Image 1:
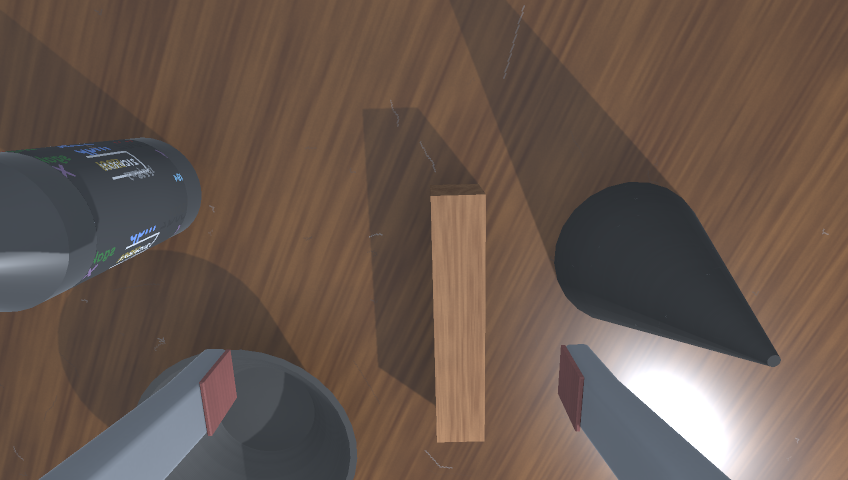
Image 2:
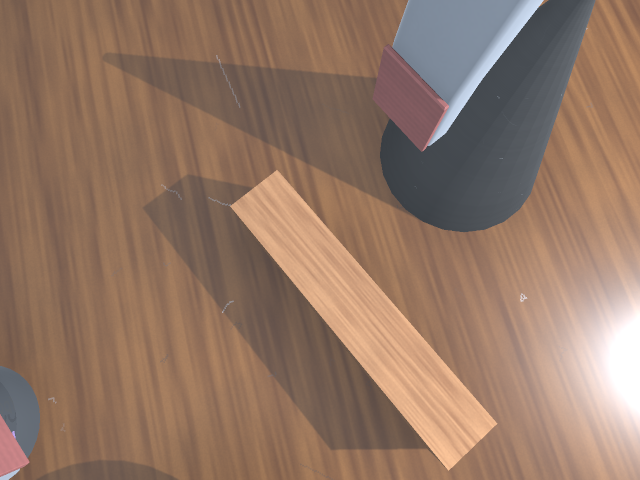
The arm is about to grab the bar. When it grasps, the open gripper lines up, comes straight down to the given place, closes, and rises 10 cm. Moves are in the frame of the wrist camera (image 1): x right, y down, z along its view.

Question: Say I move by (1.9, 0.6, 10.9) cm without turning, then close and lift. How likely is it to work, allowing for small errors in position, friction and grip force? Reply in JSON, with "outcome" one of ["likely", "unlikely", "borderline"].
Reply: {"outcome": "likely"}

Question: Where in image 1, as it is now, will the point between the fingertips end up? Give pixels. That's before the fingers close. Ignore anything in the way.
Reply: (443, 327)
